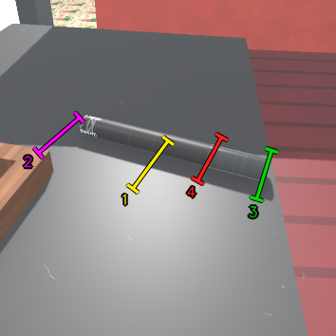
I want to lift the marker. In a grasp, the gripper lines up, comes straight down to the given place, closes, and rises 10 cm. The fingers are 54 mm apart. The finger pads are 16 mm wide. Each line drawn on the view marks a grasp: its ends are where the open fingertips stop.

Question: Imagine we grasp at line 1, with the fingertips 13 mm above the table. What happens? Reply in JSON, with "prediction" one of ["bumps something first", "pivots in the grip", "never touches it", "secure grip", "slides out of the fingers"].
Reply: {"prediction": "bumps something first"}
